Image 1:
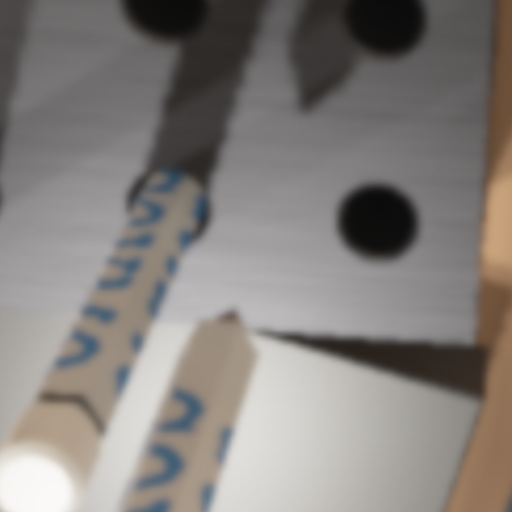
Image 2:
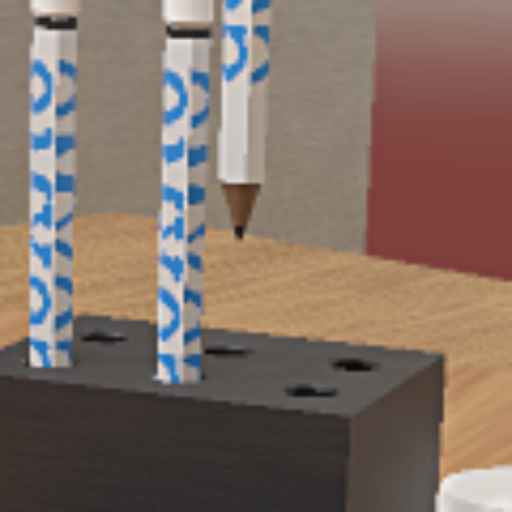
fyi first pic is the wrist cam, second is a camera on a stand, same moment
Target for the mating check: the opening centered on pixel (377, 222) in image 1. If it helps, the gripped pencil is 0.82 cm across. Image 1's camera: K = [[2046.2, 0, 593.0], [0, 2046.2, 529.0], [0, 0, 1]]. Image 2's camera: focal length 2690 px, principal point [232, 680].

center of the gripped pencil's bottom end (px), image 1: [234, 312]
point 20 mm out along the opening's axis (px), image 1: [363, 286]
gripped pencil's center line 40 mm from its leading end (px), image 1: [173, 482]
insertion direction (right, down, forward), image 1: [-0.01, -0.49, 0.87]
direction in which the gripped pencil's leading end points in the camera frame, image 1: [-0.01, -0.49, 0.87]
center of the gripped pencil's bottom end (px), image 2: [239, 240]
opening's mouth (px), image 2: [310, 391]
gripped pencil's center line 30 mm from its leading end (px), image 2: [245, 64]
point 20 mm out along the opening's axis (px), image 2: [315, 278]
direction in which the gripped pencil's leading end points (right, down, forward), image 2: [-0.04, 0.95, 0.32]
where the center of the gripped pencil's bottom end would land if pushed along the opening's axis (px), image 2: [234, 384]
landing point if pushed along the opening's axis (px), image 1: [263, 228]

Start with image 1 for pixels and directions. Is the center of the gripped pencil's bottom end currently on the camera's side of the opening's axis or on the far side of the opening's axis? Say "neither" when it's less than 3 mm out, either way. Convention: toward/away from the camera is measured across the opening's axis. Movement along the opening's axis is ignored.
far side

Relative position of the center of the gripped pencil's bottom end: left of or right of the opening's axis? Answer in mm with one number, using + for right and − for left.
-13

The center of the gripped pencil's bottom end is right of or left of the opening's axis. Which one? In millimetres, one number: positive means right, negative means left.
-13

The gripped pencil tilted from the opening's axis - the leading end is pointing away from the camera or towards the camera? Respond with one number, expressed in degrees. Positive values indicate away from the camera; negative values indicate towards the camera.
0
